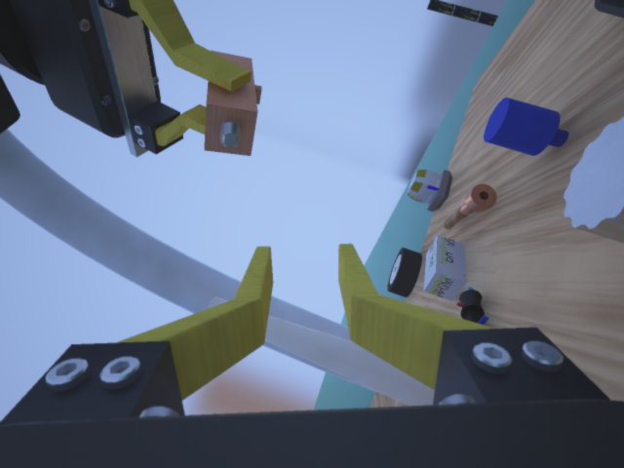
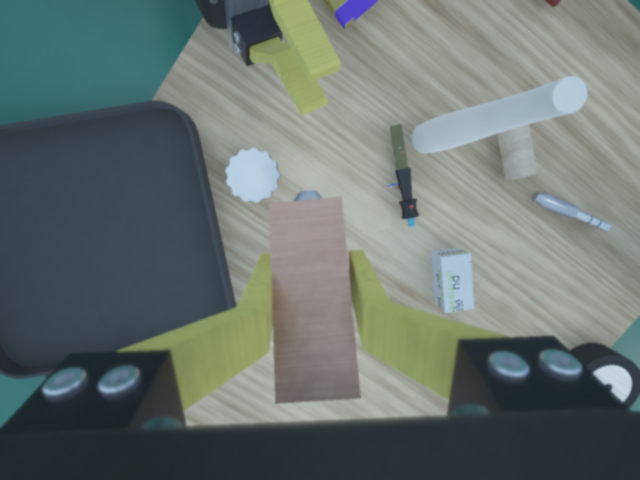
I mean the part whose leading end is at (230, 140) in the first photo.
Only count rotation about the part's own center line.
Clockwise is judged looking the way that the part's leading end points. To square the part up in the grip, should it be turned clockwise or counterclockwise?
Clockwise
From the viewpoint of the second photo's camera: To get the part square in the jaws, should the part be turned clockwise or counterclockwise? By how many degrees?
Clockwise, 6°
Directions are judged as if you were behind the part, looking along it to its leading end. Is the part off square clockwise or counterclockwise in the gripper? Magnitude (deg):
Counterclockwise, 6°
